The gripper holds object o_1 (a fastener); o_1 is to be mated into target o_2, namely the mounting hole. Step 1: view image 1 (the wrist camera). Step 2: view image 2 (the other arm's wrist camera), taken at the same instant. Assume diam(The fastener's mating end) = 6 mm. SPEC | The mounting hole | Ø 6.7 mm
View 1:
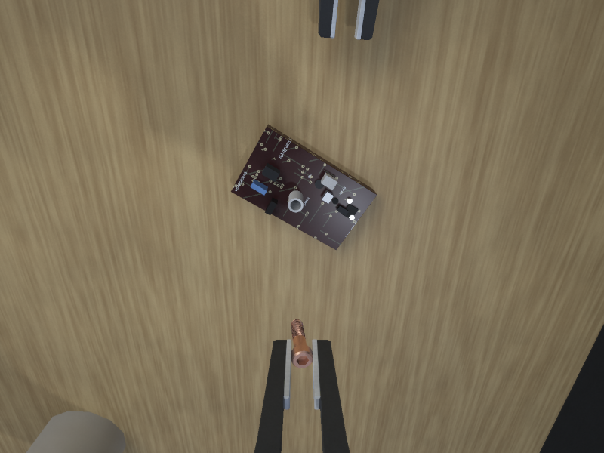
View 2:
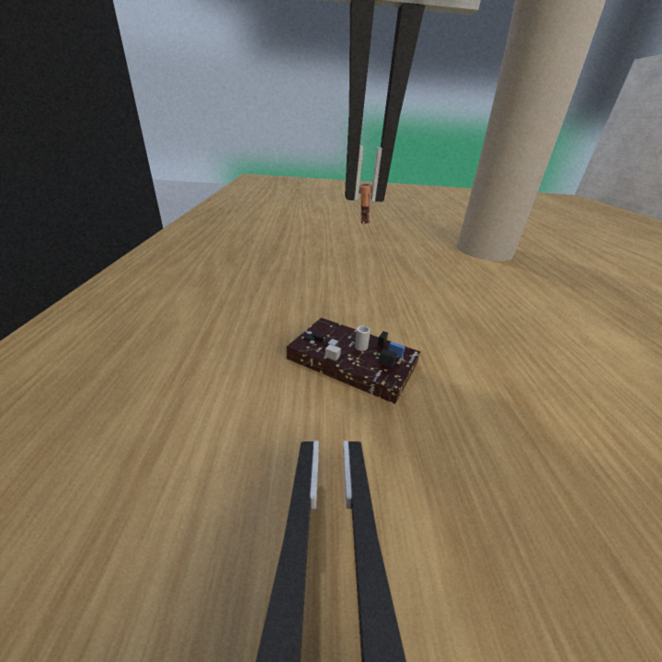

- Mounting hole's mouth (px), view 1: [295, 205]
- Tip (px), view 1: [296, 323]
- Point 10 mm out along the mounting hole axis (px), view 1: [295, 211]
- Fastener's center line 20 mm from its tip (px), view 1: [301, 353]
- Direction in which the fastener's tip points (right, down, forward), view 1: [-0.12, -0.37, 0.92]
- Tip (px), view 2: [365, 222]
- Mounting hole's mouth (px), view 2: [363, 329]
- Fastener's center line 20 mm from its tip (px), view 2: [365, 191]
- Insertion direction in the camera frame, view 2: [-0.06, 0.83, 0.55]
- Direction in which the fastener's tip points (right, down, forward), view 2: [0.06, 0.81, 0.58]
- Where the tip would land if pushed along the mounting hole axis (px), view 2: [355, 302]
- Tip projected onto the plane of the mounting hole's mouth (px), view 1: [297, 260]
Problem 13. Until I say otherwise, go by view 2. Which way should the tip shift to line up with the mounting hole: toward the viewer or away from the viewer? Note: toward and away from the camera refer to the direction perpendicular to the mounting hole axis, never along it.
Toward
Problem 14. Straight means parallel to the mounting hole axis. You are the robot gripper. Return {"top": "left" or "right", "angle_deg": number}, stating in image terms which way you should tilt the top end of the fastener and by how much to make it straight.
{"top": "right", "angle_deg": 7}
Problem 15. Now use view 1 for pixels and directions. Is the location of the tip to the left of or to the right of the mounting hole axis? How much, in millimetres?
Right, 2 mm
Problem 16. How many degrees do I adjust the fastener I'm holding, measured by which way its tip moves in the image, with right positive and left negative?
7°
